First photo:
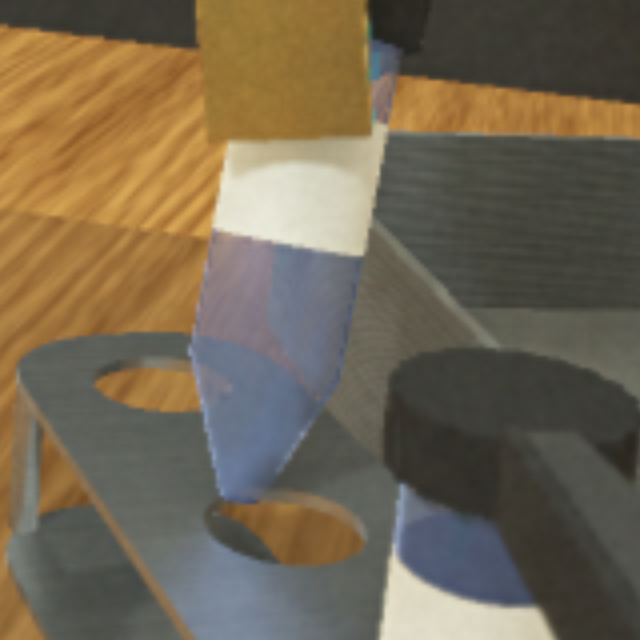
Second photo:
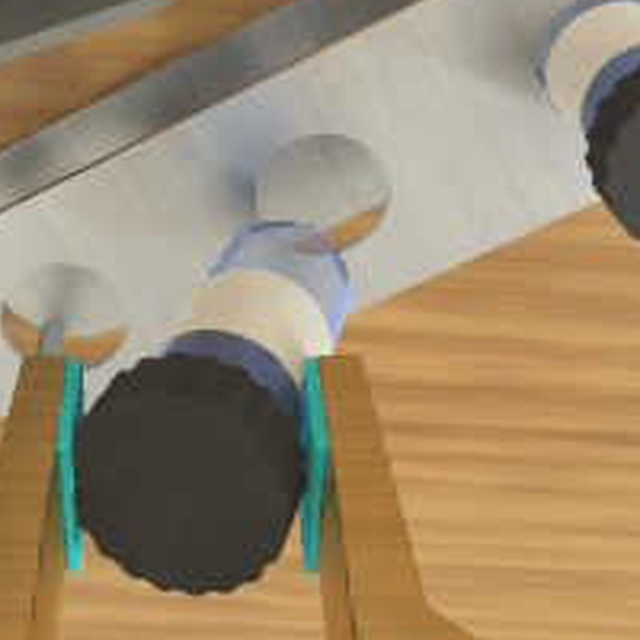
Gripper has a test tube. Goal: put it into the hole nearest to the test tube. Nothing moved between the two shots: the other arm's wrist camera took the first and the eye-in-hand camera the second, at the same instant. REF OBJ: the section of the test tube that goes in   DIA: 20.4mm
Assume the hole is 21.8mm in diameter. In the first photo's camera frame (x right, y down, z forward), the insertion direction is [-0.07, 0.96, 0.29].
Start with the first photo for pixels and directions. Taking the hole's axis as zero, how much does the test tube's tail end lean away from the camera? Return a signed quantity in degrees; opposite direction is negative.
16
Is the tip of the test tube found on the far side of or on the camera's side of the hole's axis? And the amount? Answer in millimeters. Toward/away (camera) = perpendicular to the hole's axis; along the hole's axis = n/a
2.6 mm to the far side
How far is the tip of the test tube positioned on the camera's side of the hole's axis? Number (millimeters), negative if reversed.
-2.6
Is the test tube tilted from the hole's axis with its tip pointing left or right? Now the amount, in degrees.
5° left
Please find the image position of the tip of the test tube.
(239, 499)
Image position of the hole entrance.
(285, 525)
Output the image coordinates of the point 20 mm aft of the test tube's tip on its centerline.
(266, 353)
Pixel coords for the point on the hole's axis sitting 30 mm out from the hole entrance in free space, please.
(307, 314)
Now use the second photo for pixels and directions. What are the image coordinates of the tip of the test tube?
(308, 236)
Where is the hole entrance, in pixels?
(322, 195)
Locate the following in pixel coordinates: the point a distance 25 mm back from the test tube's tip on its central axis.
(272, 304)
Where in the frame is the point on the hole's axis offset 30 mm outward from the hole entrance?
(343, 290)
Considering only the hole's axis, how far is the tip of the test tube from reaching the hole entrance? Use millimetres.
1.7 mm
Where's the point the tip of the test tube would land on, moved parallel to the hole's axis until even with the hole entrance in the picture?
(307, 231)
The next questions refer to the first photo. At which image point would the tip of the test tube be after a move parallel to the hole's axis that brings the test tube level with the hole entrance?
(238, 511)
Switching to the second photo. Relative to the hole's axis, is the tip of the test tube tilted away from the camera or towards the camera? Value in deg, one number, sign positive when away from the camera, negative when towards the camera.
7
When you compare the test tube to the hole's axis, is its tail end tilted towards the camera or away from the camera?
Towards
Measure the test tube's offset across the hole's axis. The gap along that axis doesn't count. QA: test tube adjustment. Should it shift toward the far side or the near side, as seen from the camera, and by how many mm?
Near side, 5.9 mm
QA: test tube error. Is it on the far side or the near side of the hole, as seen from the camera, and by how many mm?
Far side, 5.9 mm
